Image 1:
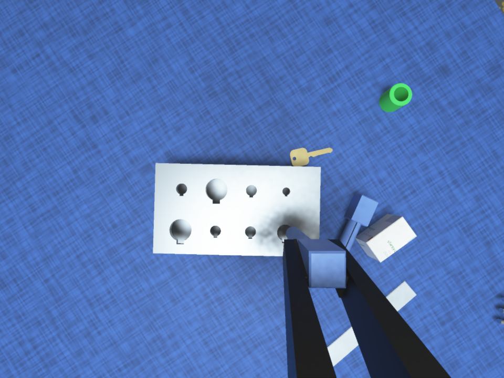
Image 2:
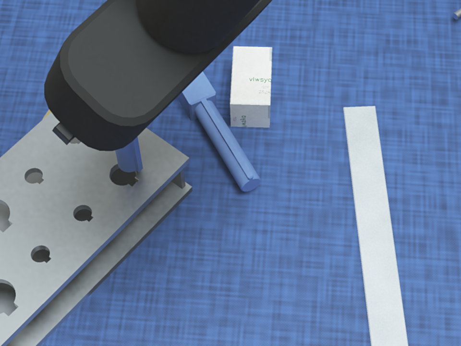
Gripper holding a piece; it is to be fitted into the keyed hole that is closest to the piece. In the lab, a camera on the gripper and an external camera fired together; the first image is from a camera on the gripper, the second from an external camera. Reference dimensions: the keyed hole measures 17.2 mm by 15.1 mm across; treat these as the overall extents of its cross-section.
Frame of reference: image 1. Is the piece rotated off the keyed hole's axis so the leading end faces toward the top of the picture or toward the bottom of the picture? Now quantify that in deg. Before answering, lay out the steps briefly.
Leading end at [292, 233]
50 mm back along its center line: [306, 247]
If it were straight, that would be at [306, 247]
The difference has a component of 0.0 px toward the top of the picture
At about 1.43 px/mm, that's 0.0 / 1.43 = 0.0 mm
Its back end leans asin(0.0 / 50) = 0° that way
Final answer: 0°
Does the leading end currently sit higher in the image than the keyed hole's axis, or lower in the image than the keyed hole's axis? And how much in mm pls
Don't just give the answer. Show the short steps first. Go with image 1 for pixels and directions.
Leading end at [292, 233], keyed hole at [285, 232]
Gap along the axis ≈ 3.8 mm
Pushed straight in, it lands at [292, 232]
Its miss has a component of 0.1 px toward the bottom of the picture
Scale that way ≈ 1.05 px/mm
Offset = 0.1 / 1.05 = 0.1 mm
Final answer: lower, 0.1 mm
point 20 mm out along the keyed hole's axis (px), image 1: [289, 237]
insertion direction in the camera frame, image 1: [0.00, 0.01, 1.00]
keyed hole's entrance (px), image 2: [122, 174]
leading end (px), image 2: [129, 163]
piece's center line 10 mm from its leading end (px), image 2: [127, 153]
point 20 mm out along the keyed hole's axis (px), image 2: [118, 154]
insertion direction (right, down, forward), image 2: [0.02, 0.53, 0.85]
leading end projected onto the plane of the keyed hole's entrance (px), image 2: [130, 166]
